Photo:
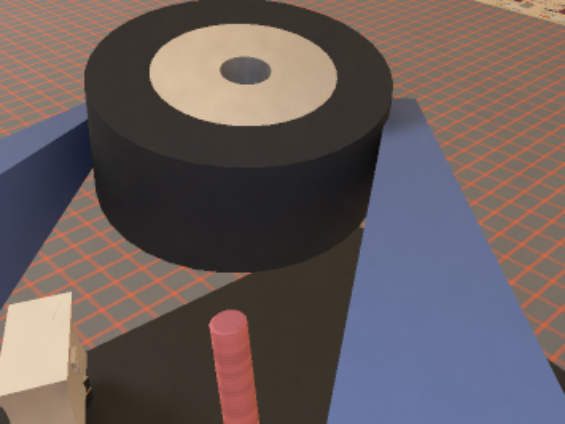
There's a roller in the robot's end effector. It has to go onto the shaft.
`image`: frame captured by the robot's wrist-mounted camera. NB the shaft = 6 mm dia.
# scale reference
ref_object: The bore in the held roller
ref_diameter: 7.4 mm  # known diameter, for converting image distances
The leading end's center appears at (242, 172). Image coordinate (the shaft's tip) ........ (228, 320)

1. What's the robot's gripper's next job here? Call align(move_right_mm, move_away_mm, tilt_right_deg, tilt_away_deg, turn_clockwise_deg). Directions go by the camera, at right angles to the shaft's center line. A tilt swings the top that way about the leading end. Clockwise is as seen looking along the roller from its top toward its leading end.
align(-5.0, -7.6, -6, 11, 0)
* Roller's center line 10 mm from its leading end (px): (244, 123)
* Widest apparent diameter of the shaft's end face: 33 px
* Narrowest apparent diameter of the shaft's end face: 21 px
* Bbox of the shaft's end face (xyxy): [212, 309, 243, 331]
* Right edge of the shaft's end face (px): (243, 317)
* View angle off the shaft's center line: 49.9°
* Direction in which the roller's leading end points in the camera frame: [-0.16, 0.81, 0.56]
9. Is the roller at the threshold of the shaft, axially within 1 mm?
No
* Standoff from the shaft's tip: 22.7 mm
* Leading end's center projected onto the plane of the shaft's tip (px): (255, 285)
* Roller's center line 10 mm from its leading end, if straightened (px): (236, 117)
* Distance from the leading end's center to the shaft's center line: 9.1 mm
